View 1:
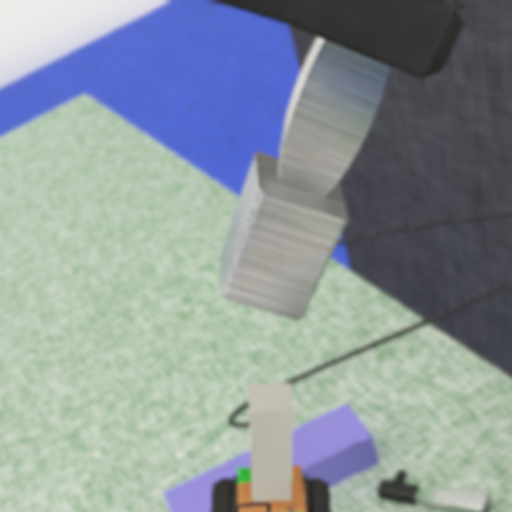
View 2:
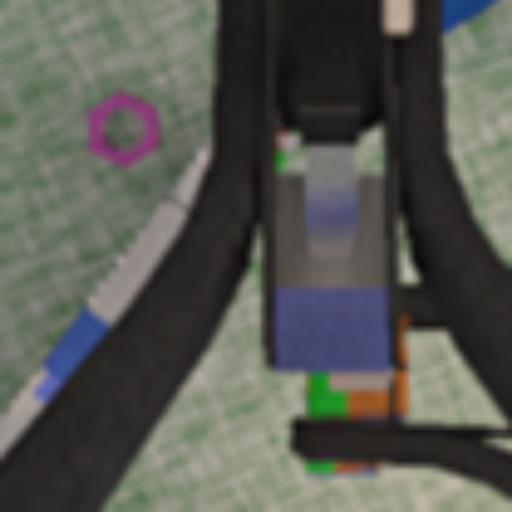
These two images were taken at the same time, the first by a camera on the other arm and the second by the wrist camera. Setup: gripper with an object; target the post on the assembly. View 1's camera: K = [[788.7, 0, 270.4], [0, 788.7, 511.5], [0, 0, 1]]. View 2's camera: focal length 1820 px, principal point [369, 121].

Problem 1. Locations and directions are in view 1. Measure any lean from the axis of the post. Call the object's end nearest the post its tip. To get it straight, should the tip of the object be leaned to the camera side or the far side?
Lean it 1.9° to the far side.

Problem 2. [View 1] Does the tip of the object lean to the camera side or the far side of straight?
It leans to the camera side, by 1.9°.

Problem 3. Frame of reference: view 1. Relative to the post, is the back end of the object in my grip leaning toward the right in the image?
Yes

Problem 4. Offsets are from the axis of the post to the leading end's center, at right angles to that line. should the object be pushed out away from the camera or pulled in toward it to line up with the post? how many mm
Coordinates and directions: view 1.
pulled in toward the camera, 3.7 mm

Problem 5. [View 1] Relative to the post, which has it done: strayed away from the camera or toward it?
away

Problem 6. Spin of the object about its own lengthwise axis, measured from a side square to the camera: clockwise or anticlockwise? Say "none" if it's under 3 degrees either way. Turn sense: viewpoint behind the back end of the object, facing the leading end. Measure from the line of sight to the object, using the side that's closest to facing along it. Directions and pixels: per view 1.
anticlockwise
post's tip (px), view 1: [270, 396]
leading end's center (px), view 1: [259, 288]
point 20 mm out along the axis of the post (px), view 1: [269, 287]
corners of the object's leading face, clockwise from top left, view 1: [219, 254], [296, 278], [302, 323], [219, 298]
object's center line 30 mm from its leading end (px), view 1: [342, 82]
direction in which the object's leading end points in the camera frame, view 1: [-0.35, 0.66, 0.67]
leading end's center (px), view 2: [331, 319]
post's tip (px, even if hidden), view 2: [363, 334]
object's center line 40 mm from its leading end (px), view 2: [329, 73]
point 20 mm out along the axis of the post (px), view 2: [370, 301]
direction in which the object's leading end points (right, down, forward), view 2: [-0.01, 0.60, 0.80]
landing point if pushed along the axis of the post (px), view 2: [328, 346]
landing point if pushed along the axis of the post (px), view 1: [261, 382]

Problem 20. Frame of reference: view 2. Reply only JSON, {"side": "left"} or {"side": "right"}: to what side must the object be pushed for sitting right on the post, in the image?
{"side": "right"}
